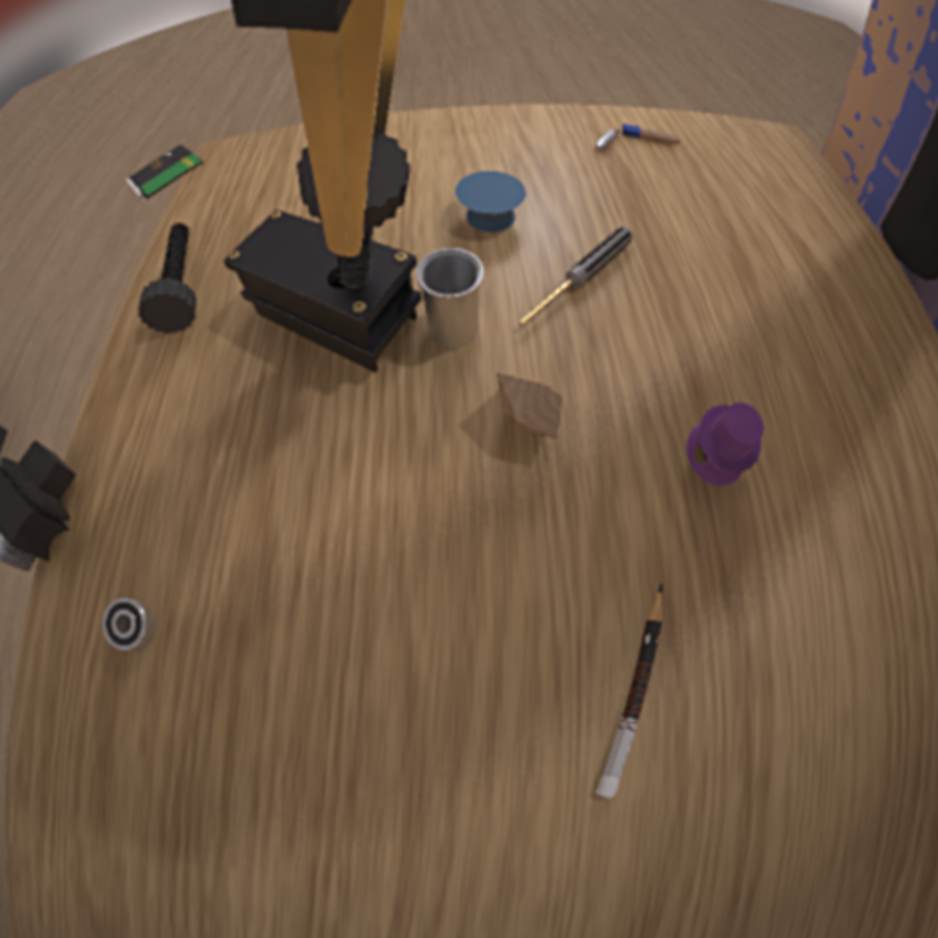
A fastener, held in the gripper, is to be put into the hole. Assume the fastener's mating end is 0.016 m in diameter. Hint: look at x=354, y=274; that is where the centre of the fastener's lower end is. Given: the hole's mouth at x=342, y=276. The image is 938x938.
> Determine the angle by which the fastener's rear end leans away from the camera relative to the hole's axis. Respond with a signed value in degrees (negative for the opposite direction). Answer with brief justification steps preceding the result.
Lower end at x=354, y=274
10 mm back along its center line: x=354, y=265
If it were straight, that would be at x=350, y=260
The difference has a component of 5.0 px nearer to the camera
At about 1.45 px/mm, that's 5.0 / 1.45 = 3.4 mm
Its rear end leans asin(3.4 / 10) = 20° that way, so its lower end points further from the camera
=> -20
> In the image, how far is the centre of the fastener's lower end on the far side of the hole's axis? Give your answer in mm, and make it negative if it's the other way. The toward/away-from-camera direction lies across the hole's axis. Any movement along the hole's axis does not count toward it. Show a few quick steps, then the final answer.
Lower end at x=354, y=274, hole at x=342, y=276
Gap along the axis ≈ 3.2 mm
Pushed straight in, it lands at x=355, y=278
Its miss has a component of 5.8 px nearer to the camera
Scale that way ≈ 1.42 px/mm
Offset = 5.8 / 1.42 = 4.1 mm
=> -4.1
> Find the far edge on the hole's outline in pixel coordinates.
x=339, y=266
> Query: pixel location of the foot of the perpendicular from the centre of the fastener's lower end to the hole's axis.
x=341, y=272
